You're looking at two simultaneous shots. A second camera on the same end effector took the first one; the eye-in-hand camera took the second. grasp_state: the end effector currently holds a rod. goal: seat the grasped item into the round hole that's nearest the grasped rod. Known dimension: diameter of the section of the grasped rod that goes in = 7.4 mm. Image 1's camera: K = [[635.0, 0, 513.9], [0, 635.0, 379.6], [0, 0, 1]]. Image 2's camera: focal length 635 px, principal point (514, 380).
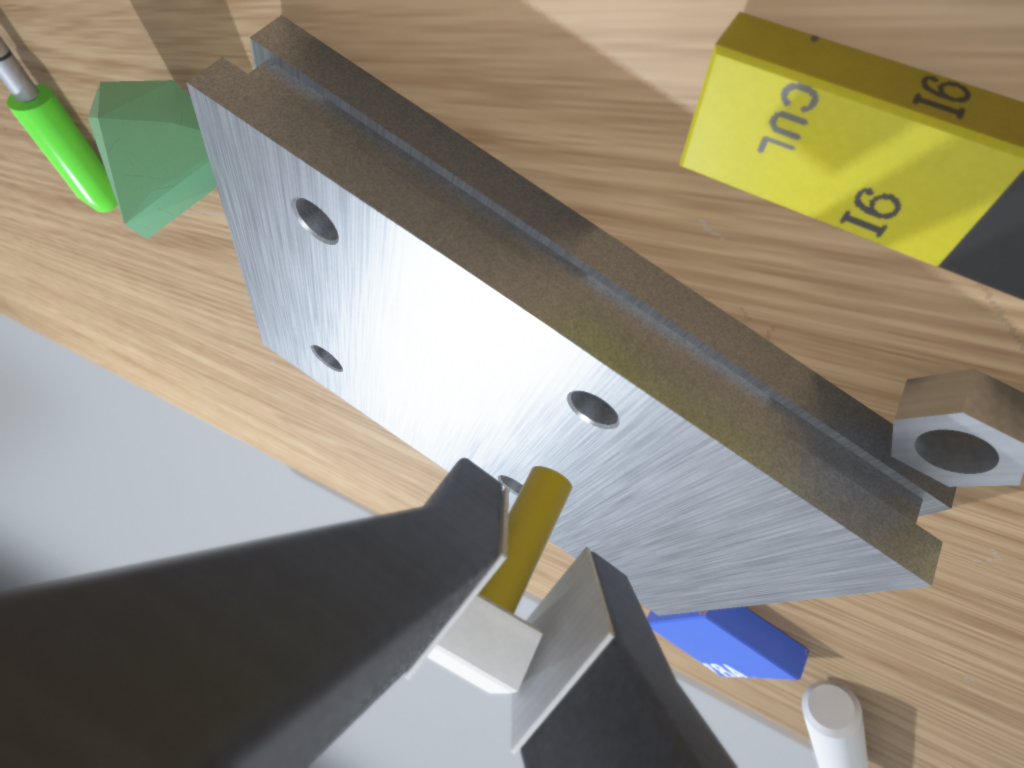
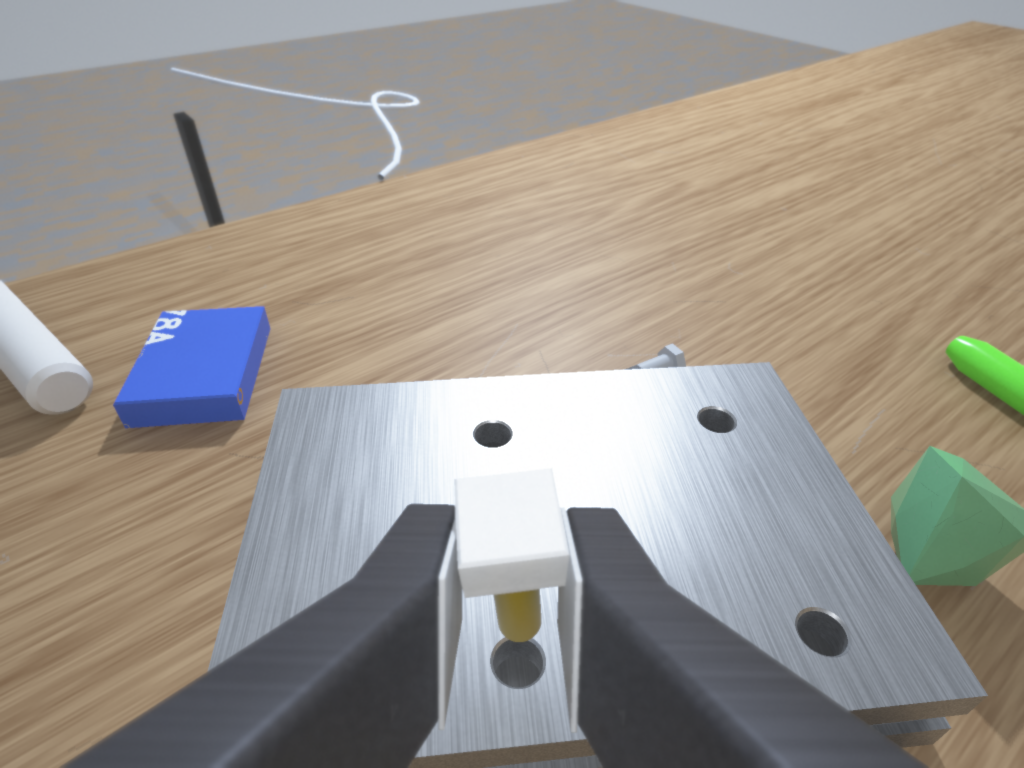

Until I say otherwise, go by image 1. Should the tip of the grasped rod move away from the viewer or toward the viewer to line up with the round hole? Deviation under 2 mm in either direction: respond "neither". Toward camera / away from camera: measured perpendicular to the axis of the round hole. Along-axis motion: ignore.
neither
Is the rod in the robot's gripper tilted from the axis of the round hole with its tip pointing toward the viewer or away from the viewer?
away
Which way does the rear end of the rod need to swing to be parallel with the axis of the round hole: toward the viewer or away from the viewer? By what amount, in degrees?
away, 2.8 degrees
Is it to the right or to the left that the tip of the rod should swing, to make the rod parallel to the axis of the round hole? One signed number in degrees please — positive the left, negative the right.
-4.8
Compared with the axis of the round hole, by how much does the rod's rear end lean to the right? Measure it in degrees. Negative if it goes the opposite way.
4.8
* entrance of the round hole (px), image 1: (592, 410)
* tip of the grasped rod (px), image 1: (551, 479)
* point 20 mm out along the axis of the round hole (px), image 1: (535, 504)
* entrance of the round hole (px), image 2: (518, 660)
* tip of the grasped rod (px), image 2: (519, 620)
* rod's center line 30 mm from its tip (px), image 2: (508, 519)
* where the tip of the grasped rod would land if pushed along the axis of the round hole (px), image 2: (517, 662)
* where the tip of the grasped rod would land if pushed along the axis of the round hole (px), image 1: (593, 409)
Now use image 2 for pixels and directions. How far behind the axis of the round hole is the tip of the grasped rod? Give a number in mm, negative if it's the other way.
0
